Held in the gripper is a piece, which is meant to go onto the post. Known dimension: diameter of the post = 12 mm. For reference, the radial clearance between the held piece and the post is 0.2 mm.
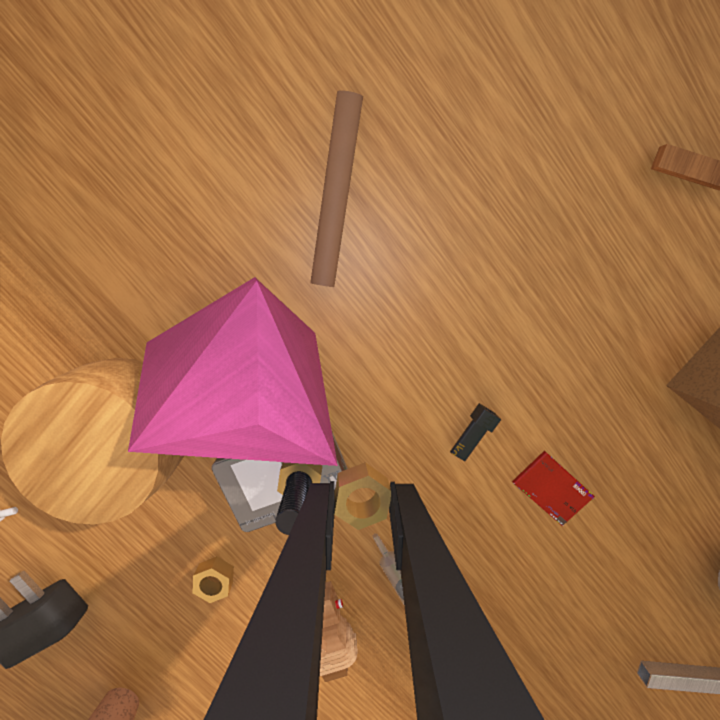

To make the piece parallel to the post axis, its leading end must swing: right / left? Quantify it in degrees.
right, 5°

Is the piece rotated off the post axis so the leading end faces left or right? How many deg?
left, 5°

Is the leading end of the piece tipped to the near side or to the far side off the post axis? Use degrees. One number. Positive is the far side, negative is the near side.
-1

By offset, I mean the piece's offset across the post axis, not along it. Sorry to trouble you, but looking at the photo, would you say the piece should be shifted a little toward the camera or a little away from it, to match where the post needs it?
away

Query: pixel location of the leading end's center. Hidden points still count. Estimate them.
(360, 488)

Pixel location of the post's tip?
(289, 523)

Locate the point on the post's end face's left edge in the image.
(275, 521)

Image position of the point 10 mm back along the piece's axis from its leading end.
(363, 503)

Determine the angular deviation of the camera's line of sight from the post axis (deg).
34°

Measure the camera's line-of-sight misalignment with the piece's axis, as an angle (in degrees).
32°

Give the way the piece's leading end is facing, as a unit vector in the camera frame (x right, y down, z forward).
[-0.11, -0.26, 0.96]

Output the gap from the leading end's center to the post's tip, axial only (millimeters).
3.4 mm

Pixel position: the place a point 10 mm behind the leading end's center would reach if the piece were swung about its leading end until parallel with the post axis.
(360, 502)

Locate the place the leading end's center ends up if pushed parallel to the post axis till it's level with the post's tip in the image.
(360, 483)
